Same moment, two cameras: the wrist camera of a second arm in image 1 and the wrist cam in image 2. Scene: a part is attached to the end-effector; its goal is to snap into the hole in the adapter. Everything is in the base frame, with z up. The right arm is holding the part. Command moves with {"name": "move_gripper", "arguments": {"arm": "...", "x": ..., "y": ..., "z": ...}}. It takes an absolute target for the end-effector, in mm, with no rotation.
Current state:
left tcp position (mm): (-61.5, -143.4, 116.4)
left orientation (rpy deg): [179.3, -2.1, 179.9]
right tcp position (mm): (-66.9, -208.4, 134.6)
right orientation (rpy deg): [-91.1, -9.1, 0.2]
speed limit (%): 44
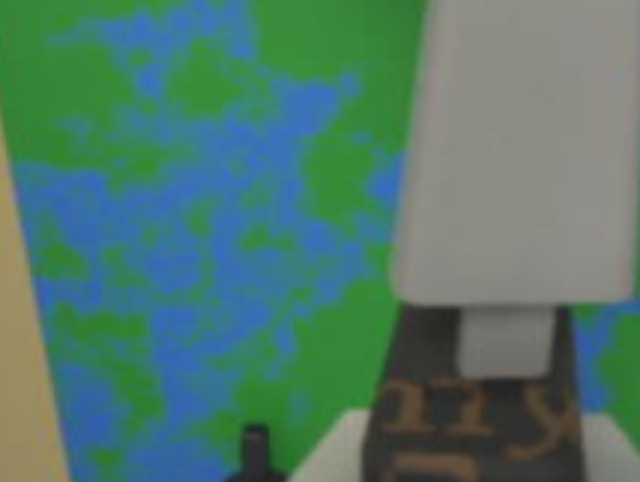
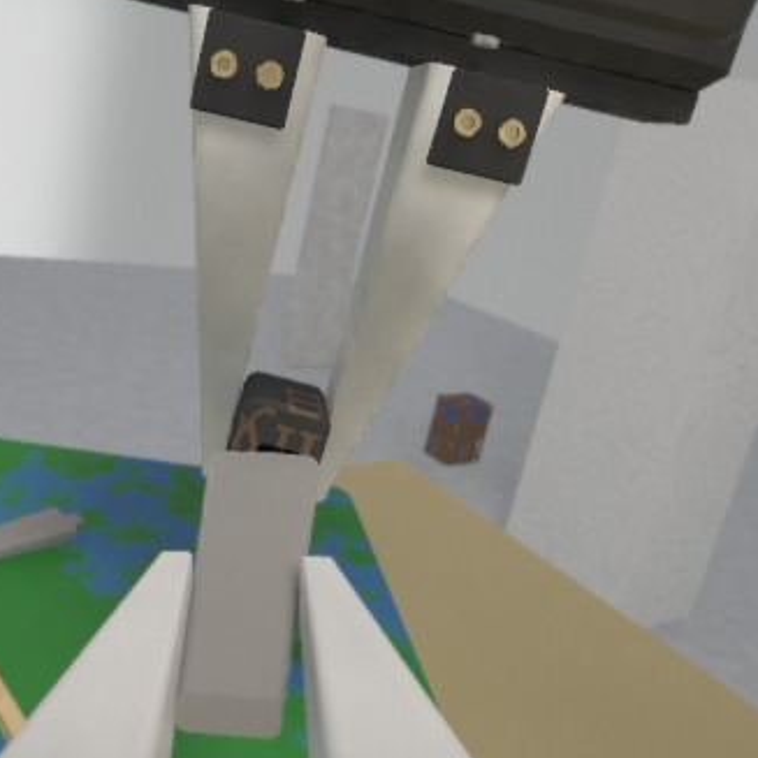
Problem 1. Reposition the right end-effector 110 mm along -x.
{"name": "move_gripper", "arguments": {"arm": "right", "x": -176.9, "y": -208.4, "z": 134.6}}
